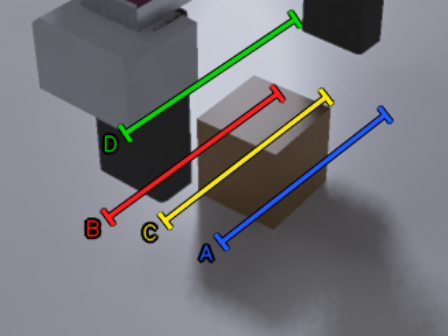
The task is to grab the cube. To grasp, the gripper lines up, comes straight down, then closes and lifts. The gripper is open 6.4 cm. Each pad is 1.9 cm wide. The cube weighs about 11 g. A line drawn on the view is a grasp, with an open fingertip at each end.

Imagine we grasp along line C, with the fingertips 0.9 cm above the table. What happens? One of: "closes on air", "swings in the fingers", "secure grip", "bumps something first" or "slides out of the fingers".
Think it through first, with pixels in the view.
Open fingertips: (165, 220) and (326, 97)
Way in: clear.
The fingers overlap it by 1.4 cm from their tips.
Width at the pads: 2.3 cm
Once gripped, the pads press on it head-on.
Weight: about 11 g
Center of mass: (263, 150), 0.5 cm horizontally from the middle of where it's gripped
The pads can hold that.
Answer: secure grip
